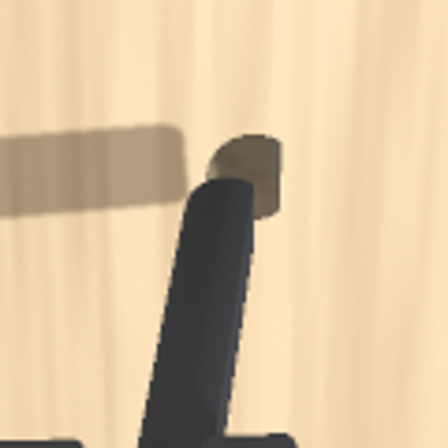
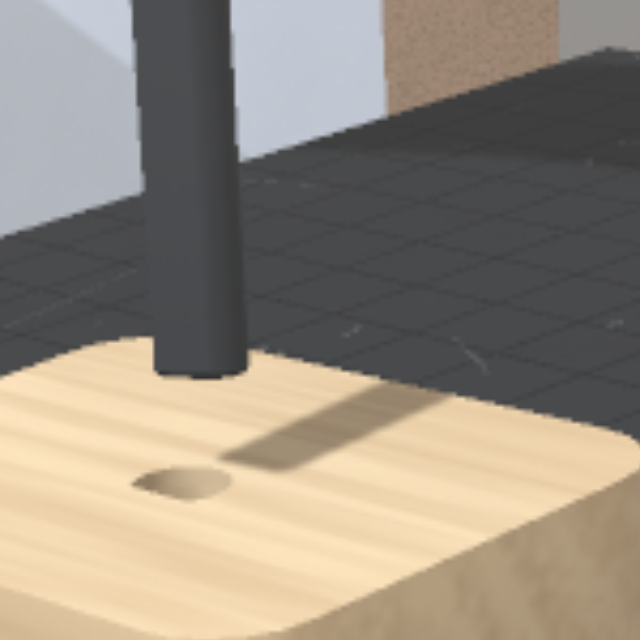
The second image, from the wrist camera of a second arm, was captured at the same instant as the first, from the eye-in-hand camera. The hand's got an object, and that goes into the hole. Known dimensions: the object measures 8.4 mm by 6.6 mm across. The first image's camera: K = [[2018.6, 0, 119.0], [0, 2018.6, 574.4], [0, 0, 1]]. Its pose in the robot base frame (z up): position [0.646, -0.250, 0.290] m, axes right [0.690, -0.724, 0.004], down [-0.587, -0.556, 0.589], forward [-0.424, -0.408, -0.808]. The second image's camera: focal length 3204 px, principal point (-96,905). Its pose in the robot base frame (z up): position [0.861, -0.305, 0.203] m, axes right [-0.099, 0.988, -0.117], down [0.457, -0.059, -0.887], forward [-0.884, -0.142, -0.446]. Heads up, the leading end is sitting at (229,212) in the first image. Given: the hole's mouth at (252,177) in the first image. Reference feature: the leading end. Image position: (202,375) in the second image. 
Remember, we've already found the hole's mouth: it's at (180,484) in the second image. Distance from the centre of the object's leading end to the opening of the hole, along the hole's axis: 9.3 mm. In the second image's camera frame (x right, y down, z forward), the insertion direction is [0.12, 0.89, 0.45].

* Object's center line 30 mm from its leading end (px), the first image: (195,412)
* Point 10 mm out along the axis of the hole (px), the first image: (258,223)
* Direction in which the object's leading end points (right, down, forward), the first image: [0.13, -0.68, 0.72]
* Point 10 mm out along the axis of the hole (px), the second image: (171,374)
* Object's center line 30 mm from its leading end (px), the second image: (180,16)
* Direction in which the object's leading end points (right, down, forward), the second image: [0.09, 0.96, 0.27]
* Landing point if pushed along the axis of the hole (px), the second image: (210,477)
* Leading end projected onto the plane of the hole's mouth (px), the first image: (224,170)

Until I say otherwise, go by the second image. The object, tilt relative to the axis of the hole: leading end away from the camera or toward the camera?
Toward

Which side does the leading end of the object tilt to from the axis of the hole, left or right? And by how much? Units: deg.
Left, 1.1°

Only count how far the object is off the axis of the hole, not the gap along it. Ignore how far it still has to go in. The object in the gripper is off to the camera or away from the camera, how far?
Away from the camera, 1.2 mm.

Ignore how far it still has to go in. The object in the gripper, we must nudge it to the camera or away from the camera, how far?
To the camera, 1.2 mm.

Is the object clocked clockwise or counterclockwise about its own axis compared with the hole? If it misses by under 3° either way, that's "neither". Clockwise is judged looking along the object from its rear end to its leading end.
neither
